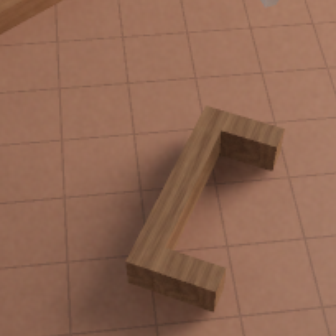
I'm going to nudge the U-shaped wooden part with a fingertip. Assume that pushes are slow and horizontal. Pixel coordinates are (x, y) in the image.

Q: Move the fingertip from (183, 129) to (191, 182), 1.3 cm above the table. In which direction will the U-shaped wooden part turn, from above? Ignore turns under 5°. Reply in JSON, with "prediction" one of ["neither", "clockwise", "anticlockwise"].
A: {"prediction": "clockwise"}
